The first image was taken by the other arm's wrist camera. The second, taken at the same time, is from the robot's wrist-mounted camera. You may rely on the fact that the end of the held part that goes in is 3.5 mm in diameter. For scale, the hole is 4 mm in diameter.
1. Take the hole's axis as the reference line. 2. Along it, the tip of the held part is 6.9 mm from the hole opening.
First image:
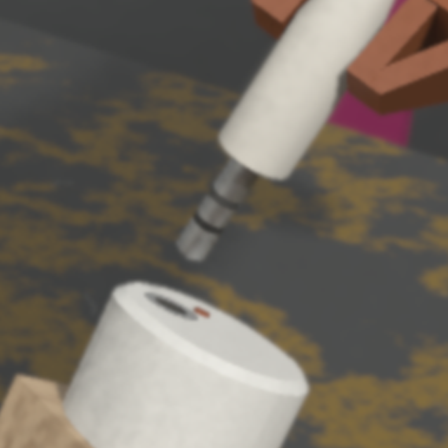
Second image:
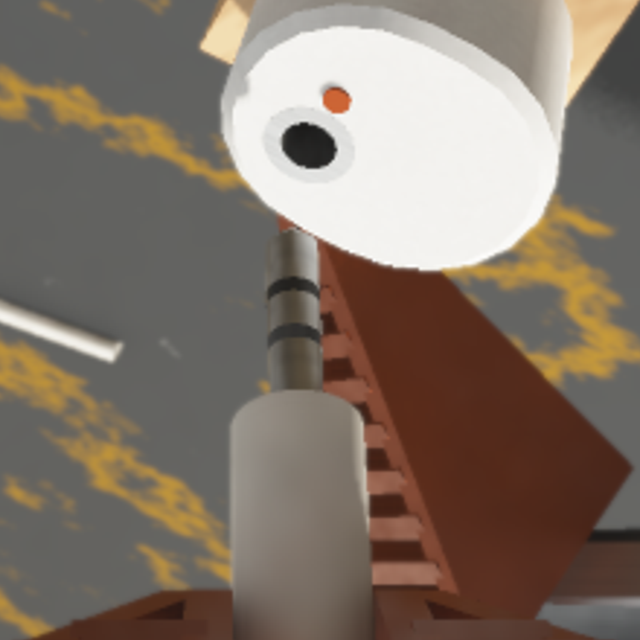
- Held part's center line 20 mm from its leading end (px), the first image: (284, 108)
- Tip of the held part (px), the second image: (291, 240)
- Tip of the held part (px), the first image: (188, 253)
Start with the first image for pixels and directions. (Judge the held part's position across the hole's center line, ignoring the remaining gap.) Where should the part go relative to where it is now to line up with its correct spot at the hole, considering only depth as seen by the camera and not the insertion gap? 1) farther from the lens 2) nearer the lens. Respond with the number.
1
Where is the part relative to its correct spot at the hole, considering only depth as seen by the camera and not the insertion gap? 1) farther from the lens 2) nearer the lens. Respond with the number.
2
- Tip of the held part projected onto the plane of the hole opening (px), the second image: (310, 174)
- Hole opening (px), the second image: (308, 145)
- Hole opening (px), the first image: (171, 306)
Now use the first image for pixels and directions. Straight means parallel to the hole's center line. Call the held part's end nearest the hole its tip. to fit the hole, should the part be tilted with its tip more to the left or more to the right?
right
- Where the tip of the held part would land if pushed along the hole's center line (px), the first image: (162, 307)
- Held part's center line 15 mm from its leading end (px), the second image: (297, 442)
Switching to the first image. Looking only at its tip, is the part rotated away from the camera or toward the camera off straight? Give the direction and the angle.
Away from the camera, 15.5°
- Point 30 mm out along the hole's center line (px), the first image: (284, 65)
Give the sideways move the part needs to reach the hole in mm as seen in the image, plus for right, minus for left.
+0.8 mm
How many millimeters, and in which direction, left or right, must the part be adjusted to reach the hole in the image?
0.8 mm, right
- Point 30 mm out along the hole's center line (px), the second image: (211, 478)
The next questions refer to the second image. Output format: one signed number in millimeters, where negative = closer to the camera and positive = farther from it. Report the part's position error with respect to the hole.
2.4
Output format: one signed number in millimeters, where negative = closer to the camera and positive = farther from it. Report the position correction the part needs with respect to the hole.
-2.4
